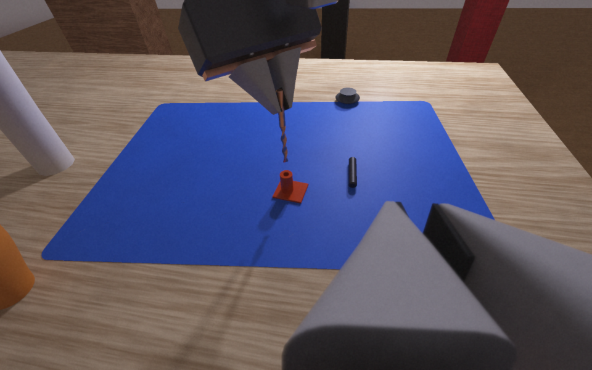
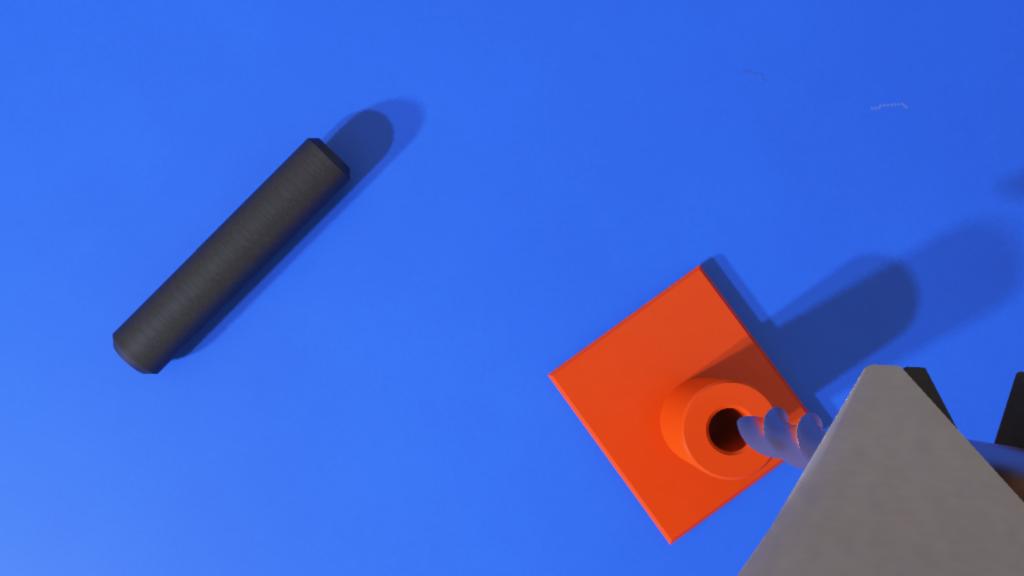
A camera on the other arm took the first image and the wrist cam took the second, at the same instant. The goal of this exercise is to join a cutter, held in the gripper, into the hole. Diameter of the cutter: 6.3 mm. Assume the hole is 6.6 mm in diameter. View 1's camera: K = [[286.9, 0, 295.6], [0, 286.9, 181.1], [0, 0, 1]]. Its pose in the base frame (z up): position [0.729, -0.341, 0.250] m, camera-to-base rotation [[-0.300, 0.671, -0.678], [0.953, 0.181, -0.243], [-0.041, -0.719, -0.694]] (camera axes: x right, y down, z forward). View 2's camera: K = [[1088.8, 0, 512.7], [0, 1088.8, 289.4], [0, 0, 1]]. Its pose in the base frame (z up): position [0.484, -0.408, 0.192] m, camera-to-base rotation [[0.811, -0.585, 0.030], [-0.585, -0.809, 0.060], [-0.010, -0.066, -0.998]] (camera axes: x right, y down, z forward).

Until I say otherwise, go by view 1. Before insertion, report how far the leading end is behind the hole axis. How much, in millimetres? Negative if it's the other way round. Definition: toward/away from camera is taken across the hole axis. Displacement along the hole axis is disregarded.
-1.3
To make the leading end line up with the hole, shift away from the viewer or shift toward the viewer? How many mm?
1.3 mm away
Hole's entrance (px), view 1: (286, 174)
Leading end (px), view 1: (285, 161)
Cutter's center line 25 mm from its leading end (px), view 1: (283, 142)
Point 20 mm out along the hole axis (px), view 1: (284, 160)
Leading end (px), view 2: (760, 428)
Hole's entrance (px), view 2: (731, 430)
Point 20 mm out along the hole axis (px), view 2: (760, 439)
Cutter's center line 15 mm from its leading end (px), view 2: (787, 435)
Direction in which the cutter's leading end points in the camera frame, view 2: [0.01, 0.07, 1.00]
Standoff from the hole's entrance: 20.0 mm
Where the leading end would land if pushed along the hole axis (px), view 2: (731, 419)
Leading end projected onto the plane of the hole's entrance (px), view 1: (286, 174)
